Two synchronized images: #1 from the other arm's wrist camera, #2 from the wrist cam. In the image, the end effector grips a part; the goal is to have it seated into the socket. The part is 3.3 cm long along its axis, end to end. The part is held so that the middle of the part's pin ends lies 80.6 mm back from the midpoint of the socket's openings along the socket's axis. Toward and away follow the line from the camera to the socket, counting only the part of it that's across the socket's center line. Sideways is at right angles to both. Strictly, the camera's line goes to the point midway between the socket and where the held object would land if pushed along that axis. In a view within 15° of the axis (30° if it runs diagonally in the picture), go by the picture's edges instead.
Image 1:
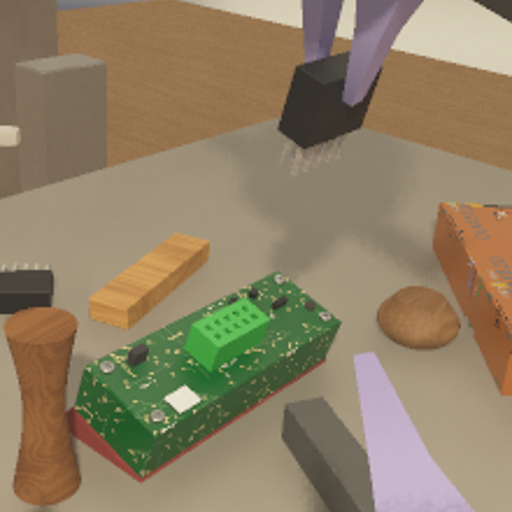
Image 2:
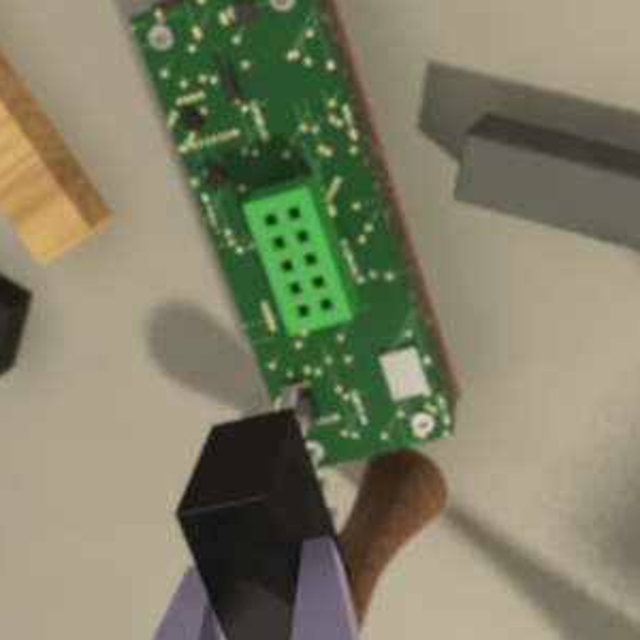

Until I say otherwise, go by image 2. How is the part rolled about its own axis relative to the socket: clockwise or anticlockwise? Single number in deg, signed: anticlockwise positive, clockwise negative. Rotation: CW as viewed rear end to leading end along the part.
-2.4
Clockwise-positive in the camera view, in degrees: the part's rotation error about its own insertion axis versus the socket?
2.4°
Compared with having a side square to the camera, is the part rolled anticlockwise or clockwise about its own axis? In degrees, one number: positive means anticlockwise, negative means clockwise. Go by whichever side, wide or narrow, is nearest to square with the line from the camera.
30.8
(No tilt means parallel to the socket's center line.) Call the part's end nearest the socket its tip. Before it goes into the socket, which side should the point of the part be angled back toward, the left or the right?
It should be angled back toward the right.
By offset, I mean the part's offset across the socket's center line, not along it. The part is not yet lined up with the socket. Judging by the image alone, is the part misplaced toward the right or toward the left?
Toward the right
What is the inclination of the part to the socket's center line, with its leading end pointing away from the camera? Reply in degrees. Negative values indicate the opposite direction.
-3.5
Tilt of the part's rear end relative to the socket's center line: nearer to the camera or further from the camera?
further
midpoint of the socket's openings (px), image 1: (232, 321)
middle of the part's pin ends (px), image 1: (309, 161)
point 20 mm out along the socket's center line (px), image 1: (247, 281)
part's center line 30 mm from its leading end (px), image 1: (337, 75)
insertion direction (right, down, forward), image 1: [-0.28, 0.78, 0.56]
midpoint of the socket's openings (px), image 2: (298, 262)
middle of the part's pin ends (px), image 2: (295, 456)
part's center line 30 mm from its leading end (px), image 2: (260, 582)
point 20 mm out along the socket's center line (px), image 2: (281, 293)
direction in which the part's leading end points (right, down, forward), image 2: [0.06, -0.40, 0.92]
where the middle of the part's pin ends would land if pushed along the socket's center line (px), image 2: (357, 283)
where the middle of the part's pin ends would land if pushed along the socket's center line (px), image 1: (238, 346)
